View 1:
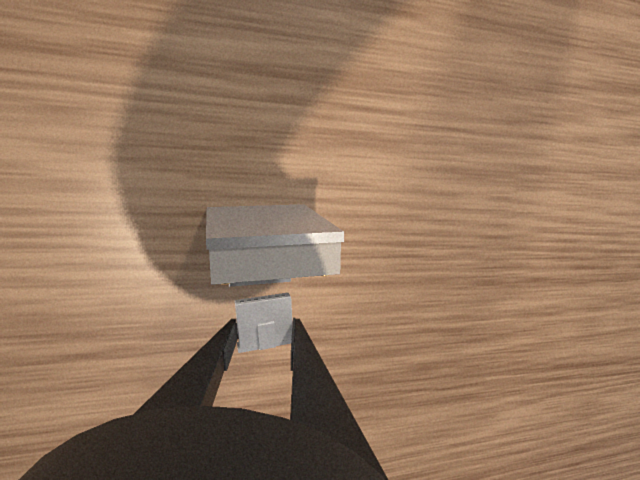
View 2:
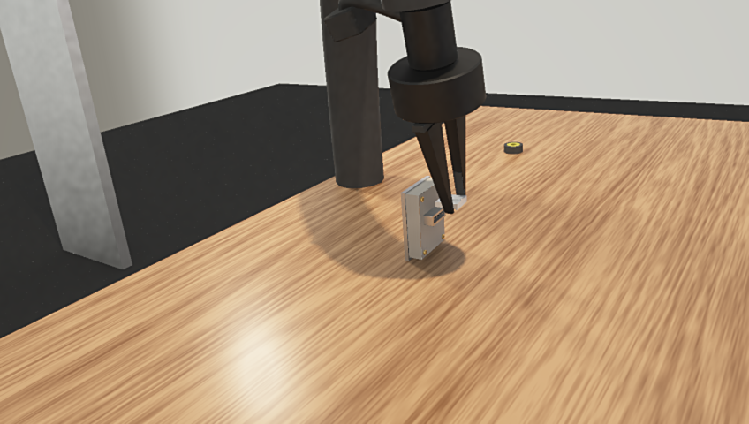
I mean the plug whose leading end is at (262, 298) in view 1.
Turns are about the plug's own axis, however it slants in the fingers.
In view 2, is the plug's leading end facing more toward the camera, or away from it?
Away
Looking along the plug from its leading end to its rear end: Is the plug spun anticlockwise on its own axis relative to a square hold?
Yes
